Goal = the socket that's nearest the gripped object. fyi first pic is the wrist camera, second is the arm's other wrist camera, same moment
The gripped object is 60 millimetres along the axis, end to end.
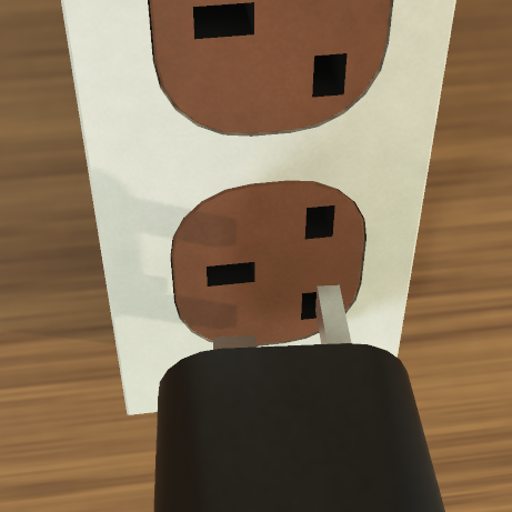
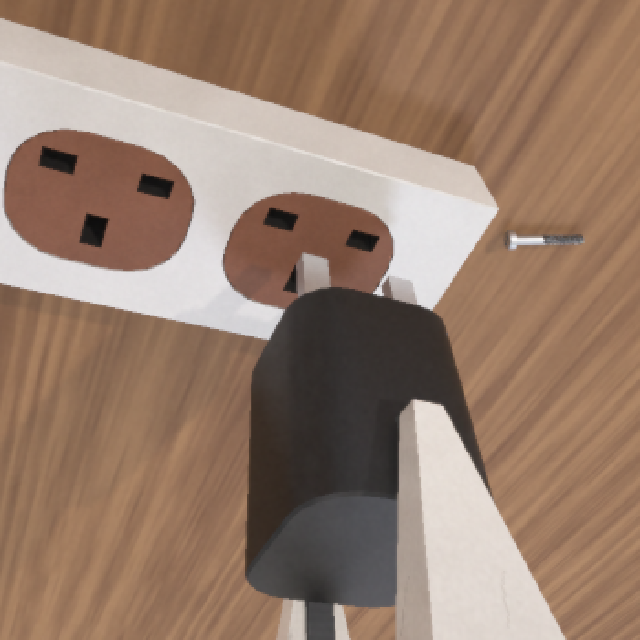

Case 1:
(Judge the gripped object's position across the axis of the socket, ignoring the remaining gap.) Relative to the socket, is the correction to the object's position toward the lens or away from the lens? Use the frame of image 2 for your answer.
Toward the lens

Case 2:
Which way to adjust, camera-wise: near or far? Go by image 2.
Near.

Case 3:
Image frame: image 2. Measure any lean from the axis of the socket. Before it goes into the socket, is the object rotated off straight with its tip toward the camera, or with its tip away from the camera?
It's rotated with its tip toward the camera.

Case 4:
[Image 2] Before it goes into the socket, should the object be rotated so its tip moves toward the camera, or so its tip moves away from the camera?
It should be rotated so its tip moves away from the camera.

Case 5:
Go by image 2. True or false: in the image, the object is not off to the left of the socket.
True

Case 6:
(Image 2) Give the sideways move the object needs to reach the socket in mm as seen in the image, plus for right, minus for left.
-6.1 mm

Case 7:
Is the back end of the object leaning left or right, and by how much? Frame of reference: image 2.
Left, 3°
